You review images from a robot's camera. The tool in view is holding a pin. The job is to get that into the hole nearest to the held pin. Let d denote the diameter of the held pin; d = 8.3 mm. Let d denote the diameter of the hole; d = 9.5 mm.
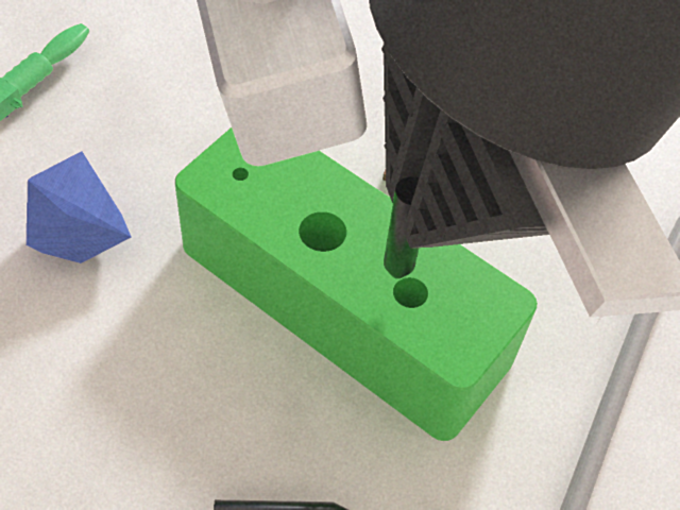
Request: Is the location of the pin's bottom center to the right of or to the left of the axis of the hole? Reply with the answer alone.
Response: left
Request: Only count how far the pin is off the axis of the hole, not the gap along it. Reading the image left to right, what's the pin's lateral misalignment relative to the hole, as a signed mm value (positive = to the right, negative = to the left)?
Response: -4.4 mm
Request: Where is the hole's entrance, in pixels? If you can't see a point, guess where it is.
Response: (410, 292)
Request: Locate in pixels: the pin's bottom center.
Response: (397, 273)
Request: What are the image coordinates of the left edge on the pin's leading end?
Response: (390, 271)
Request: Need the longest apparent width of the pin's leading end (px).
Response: 14 px
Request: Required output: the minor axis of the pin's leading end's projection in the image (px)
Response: 12 px
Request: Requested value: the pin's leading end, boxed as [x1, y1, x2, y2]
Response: [390, 267, 404, 279]
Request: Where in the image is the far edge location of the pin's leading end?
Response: (398, 267)
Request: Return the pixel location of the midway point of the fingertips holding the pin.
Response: (408, 216)
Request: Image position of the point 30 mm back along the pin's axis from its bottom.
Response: (410, 206)
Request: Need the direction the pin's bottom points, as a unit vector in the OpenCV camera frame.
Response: [-0.05, 0.54, 0.84]
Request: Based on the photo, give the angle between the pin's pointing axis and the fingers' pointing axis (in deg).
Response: 18 degrees
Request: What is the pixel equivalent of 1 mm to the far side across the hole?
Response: 3.2
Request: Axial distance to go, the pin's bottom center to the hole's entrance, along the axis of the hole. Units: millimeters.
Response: 7.5 mm
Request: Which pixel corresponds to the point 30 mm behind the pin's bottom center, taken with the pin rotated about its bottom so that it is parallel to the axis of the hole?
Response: (410, 206)
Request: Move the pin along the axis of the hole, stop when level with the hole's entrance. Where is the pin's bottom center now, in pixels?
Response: (394, 287)
